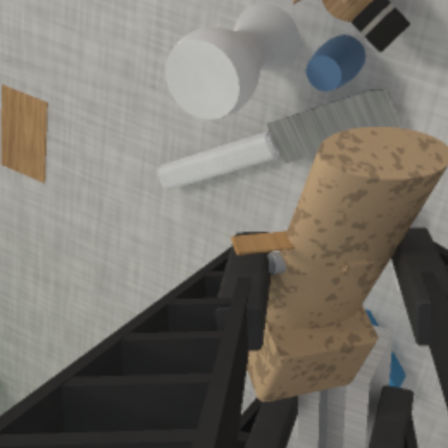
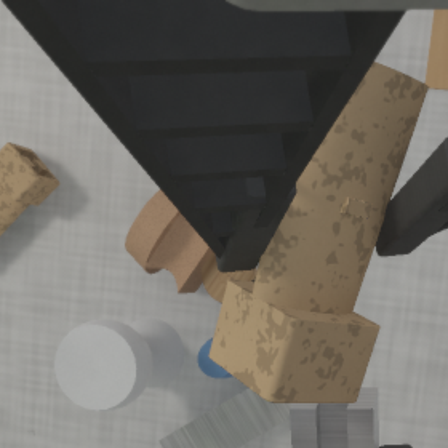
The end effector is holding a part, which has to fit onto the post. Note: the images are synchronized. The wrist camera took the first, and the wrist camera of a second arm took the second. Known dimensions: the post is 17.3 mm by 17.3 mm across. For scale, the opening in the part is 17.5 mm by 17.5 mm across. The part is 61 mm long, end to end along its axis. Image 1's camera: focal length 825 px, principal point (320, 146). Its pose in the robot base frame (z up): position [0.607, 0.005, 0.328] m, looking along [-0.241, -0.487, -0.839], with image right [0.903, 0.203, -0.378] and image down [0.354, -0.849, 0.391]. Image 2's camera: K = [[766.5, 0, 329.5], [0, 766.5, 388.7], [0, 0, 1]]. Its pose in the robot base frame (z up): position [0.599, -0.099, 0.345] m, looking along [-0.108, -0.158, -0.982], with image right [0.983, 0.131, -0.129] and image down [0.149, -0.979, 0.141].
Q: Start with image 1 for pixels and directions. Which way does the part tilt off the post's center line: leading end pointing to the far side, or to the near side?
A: Far side
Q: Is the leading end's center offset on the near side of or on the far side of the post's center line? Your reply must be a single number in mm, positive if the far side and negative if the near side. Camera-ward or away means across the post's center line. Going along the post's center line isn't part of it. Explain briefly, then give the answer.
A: Image 1: leading end at (289, 348), post at (346, 345)
Image 2: leading end at (282, 379), post at (335, 397)
Let g be the gap along the axis, d the offset away from image 1's camera, and s the offset to the right in image 1
s ≈ -13.0 mm
In image 1 it looks -1.3 mm out along the axis: 0.7 g + 0.72 d + 0.03 s = -1.3
In image 2 it looks 4.0 mm out along the axis: 0.97 g + 0.25 d + 0.06 s = 4.0
Solving: g = 7.0 mm, d = -8.1 mm
Answer: -8.1
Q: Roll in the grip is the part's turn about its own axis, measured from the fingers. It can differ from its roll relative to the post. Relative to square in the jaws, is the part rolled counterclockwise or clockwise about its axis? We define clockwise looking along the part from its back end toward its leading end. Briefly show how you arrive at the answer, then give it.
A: Across its leading end, its midline runs from (241, 357) to (334, 340)
Square in the fingers, that would run from (238, 340) to (338, 356)
So it's rolled about 22° counterclockwise
Answer: Counterclockwise
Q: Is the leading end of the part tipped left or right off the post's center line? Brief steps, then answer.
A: Leading end at (289, 348)
50 mm back along its center line: (367, 193)
If it were straight, that would be at (288, 158)
The difference has a component of 79.7 px right
At about 5.41 px/mm, that's 79.7 / 5.41 = 14.7 mm
Its back end leans asin(14.7 / 50) = 17° that way, so its leading end points left
Answer: Left
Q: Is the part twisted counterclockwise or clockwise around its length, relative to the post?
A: Counterclockwise
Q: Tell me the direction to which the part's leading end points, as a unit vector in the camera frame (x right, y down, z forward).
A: [-0.31, 0.72, 0.62]
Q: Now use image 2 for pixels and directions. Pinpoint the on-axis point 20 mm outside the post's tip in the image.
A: (332, 305)
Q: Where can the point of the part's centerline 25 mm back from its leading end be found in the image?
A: (316, 259)
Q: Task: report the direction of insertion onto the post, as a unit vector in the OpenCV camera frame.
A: [0.04, 0.97, 0.25]
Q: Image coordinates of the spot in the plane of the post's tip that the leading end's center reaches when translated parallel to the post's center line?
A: (284, 413)
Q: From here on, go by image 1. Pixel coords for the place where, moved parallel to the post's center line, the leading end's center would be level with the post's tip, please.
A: (289, 370)
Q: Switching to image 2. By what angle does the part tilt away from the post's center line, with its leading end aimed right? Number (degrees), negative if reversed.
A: -18
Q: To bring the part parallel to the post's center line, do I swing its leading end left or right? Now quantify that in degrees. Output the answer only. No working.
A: 18° right
